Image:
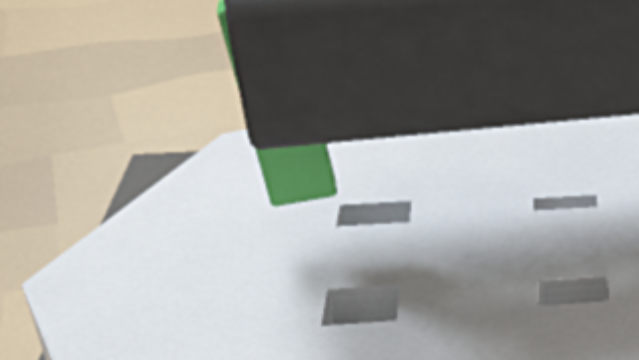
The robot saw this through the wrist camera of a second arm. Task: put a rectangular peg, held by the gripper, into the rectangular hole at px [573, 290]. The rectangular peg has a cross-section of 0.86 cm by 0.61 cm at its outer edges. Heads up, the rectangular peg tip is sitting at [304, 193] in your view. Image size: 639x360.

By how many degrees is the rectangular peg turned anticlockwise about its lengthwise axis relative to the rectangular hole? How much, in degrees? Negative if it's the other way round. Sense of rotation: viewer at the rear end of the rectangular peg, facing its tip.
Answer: 8

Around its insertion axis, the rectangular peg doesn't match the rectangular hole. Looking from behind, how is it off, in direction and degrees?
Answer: Counter-clockwise by 8°

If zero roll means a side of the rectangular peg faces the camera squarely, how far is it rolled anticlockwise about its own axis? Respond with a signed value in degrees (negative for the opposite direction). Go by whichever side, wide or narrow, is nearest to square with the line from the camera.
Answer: -4

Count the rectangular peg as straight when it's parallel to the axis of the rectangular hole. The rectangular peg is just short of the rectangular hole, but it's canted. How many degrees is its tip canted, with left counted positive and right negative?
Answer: -4°

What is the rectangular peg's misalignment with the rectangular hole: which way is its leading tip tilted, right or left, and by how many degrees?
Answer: Right, 4 degrees

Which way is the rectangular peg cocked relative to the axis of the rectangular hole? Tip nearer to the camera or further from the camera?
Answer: Nearer

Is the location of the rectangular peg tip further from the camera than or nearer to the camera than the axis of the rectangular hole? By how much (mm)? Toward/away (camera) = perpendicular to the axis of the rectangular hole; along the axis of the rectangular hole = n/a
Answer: Further, 18.8 mm

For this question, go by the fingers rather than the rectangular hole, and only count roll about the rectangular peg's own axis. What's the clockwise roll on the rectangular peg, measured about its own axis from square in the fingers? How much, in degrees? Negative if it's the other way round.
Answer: 0
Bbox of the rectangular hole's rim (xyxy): [537, 275, 608, 305]
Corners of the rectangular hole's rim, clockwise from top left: [537, 280], [605, 275], [608, 300], [538, 305]
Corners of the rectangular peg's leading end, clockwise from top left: [270, 190], [336, 179], [338, 196], [271, 208]
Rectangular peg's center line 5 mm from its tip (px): [295, 159]
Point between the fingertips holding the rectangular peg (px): [236, 35]
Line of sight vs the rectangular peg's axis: 68°
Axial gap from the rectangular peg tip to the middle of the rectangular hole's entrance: 8.6 mm
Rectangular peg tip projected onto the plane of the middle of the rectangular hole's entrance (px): [314, 249]
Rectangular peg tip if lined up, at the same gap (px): [568, 233]
